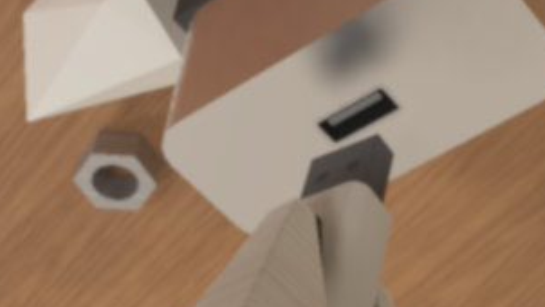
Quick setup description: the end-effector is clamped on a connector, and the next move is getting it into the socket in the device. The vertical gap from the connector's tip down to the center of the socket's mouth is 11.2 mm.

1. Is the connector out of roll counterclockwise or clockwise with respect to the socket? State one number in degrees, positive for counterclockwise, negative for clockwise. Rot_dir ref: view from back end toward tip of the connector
-3
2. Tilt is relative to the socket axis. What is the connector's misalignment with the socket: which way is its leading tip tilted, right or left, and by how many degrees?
Right, 8 degrees
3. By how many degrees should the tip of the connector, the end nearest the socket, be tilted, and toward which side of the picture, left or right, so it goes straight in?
8° to the left
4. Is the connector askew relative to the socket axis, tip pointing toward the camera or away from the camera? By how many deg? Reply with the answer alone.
0 deg
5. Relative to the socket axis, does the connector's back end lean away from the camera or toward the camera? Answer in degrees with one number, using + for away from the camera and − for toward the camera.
0
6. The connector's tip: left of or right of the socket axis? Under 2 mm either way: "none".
none
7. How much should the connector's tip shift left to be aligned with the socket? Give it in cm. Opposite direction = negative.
-0.1
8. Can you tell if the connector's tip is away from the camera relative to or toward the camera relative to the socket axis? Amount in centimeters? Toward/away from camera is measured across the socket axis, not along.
0.2 cm toward
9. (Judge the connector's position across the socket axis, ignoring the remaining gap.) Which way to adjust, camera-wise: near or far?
Far.
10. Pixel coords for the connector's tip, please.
(352, 156)
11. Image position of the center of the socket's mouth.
(358, 115)
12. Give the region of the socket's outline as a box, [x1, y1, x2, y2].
[315, 86, 400, 143]
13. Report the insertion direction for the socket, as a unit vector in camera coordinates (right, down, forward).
[0.04, -0.57, 0.82]
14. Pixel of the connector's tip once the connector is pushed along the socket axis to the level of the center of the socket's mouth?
(354, 106)
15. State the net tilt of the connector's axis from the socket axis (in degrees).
8
